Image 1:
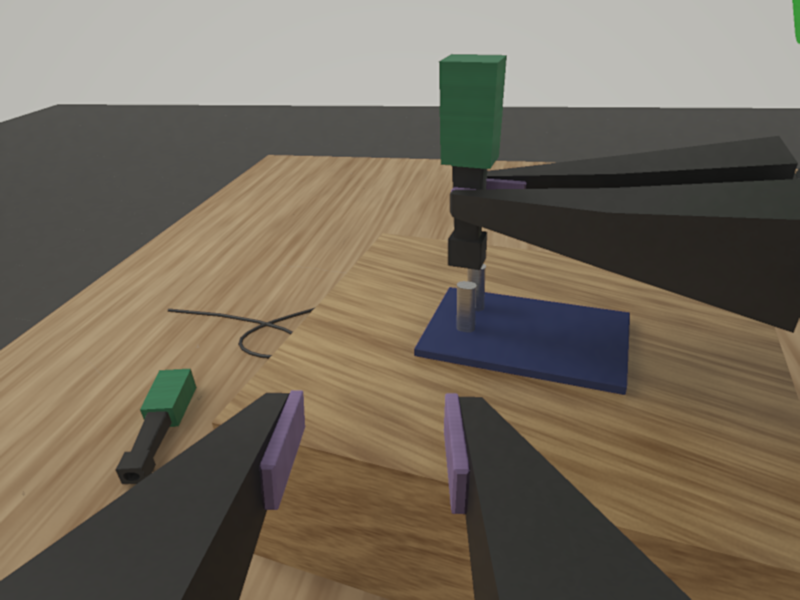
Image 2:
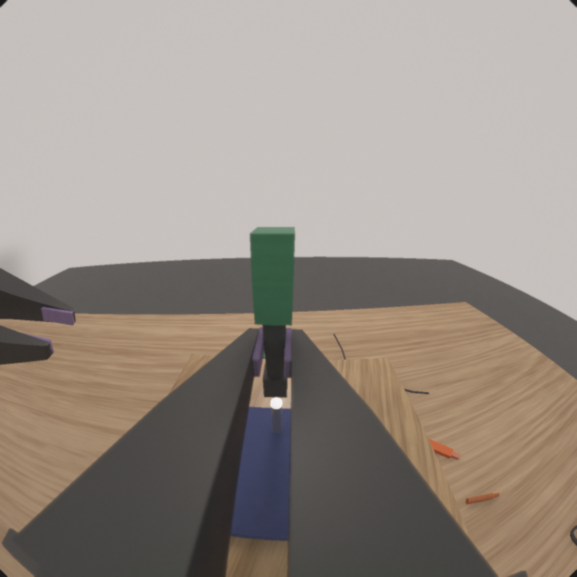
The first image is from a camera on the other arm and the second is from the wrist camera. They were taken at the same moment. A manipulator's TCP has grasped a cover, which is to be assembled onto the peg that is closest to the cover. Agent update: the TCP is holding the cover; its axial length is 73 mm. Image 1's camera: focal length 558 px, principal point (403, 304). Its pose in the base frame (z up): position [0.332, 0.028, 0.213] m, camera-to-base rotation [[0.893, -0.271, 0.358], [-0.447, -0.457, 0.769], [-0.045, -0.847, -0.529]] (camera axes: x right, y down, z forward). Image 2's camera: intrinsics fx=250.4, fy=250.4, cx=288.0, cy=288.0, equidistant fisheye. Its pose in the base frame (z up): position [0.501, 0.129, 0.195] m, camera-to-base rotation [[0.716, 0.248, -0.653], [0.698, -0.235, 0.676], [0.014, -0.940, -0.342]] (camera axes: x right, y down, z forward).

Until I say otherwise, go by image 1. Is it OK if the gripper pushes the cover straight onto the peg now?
Yes. It's lined up and straight, so slide it straight on.
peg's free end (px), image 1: (466, 285)
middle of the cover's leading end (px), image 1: (467, 262)
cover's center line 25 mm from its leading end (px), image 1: (468, 201)
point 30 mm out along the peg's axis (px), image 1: (467, 214)
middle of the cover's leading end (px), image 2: (276, 388)
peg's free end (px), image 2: (276, 403)
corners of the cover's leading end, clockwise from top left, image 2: (265, 379), (287, 380), (287, 398), (263, 397)
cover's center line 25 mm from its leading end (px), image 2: (275, 345)
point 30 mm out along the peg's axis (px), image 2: (275, 355)
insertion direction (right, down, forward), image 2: [-0.01, 0.94, 0.34]
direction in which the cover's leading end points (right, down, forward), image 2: [-0.01, 0.94, 0.35]
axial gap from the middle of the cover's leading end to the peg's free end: 10 mm
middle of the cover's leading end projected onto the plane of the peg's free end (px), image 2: (276, 403)
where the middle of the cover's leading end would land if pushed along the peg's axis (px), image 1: (466, 285)
